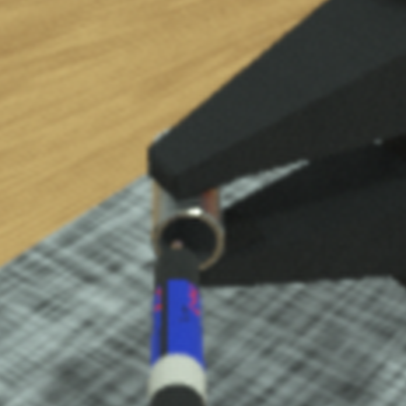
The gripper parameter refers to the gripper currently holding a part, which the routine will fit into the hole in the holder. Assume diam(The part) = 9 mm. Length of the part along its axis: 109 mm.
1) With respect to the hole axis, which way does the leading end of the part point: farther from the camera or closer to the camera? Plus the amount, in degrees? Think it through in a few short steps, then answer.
Leading end at (176, 242)
50 mm back along its center line: (177, 342)
If it were straight, that would be at (179, 384)
The difference has a component of 39.1 px closer to the camera
At about 4.57 px/mm, that's 39.1 / 4.57 = 8.6 mm
Its back end leans asin(8.6 / 50) = 10° that way, so its leading end points farther from the camera
So: 10° farther
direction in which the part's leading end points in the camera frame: [0.02, -0.30, 0.95]
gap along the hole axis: 4.8 mm
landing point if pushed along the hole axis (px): (176, 231)
